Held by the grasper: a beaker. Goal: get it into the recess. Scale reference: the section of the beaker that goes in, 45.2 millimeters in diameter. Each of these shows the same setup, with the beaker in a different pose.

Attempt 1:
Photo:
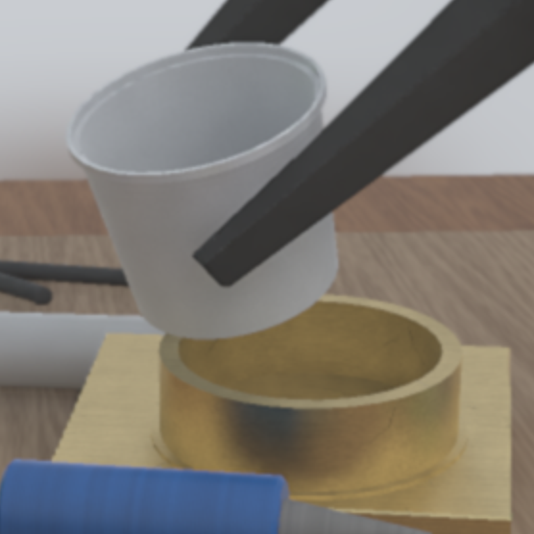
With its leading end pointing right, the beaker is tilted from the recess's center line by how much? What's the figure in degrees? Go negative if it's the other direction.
12
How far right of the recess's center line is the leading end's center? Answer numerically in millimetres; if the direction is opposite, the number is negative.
-16
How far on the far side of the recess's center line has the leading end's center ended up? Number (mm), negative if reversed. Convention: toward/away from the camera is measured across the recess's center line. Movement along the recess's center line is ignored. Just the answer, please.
21
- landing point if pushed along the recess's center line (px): [237, 311]

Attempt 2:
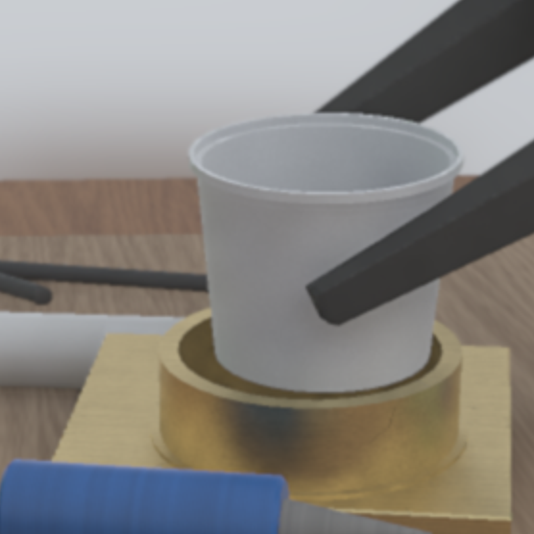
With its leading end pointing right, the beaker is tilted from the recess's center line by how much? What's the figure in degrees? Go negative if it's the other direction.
0
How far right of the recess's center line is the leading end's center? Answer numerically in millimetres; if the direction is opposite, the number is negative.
3
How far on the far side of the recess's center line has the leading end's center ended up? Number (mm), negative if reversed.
-2
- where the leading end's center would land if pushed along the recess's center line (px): [321, 350]

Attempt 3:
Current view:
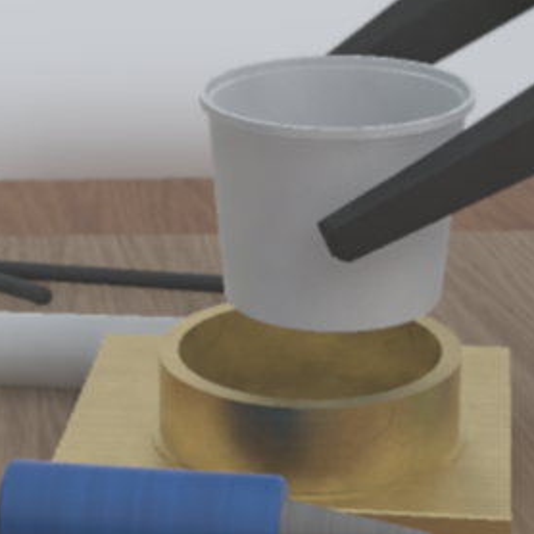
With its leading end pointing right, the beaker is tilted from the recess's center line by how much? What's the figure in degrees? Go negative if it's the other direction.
0
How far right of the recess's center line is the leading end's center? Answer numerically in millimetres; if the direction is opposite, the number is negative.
5
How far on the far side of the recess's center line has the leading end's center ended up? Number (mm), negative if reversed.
2
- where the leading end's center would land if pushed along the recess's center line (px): [331, 344]

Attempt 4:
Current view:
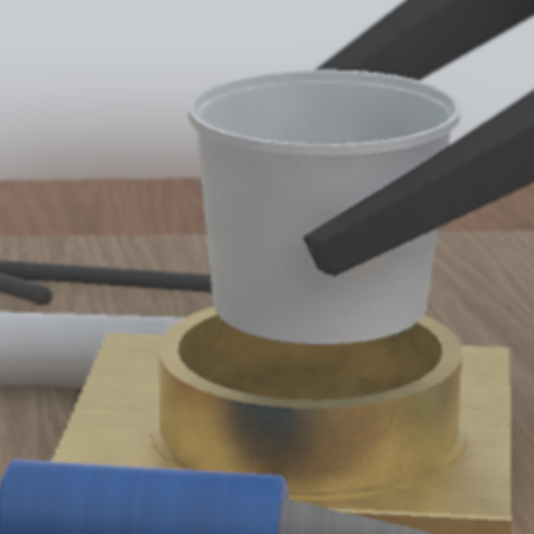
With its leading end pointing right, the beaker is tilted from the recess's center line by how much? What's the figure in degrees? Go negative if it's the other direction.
0
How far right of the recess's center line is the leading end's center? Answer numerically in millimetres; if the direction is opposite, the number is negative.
2
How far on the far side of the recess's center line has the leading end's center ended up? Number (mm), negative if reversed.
7
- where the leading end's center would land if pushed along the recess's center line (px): [319, 335]

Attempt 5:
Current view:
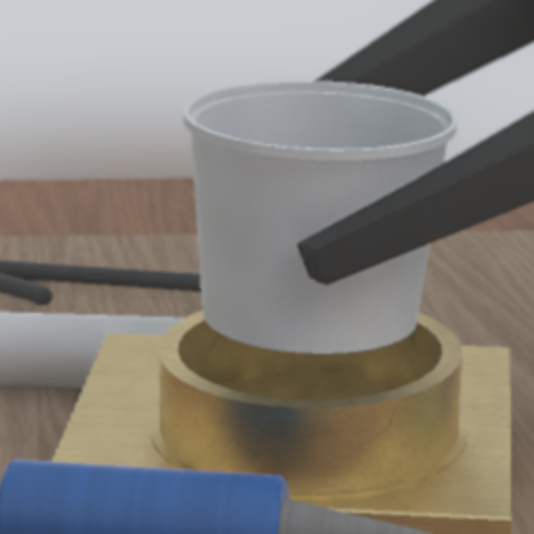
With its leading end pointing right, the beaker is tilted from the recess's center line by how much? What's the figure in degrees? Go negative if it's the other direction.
-2
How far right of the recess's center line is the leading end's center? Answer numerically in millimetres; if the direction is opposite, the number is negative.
0
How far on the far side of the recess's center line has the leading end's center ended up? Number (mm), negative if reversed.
1
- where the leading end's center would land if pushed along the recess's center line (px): [308, 345]

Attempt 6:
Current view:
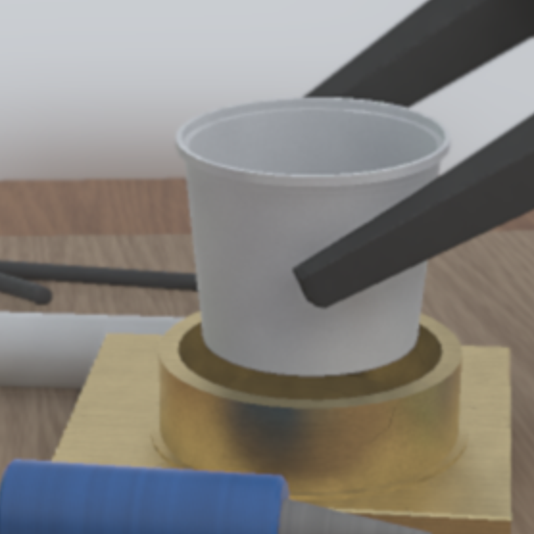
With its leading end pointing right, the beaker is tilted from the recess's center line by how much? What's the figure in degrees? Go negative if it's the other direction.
0
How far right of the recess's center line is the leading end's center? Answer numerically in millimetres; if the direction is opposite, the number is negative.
0
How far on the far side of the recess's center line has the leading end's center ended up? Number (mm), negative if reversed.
0
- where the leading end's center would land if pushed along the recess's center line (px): [309, 347]

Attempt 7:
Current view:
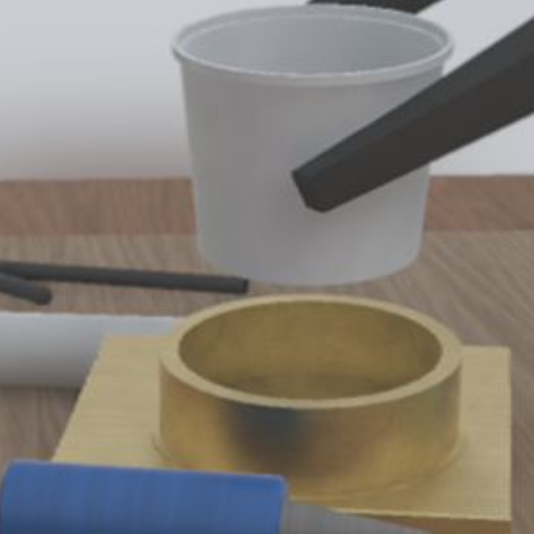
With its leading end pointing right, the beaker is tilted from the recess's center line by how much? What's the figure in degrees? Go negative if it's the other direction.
0
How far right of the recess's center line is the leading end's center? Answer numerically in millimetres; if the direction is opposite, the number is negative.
0
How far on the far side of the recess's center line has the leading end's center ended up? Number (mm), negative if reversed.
-5
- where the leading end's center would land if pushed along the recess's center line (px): [307, 356]

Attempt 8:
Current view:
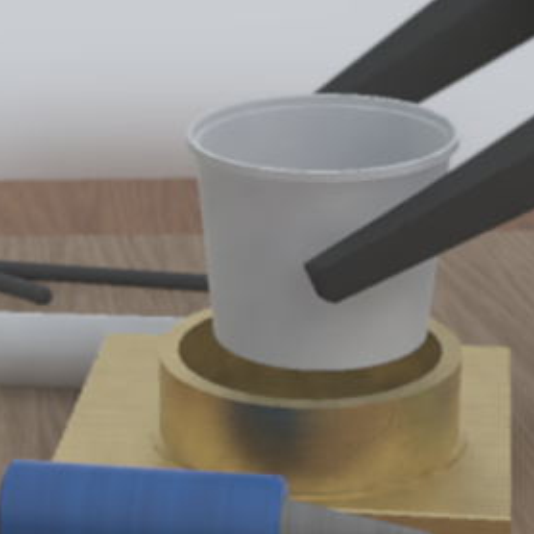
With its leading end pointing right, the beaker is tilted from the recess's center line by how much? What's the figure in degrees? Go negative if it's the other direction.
0
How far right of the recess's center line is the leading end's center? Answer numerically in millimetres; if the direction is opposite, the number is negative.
2
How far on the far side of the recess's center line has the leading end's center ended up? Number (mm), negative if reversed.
3
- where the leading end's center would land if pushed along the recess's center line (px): [319, 342]
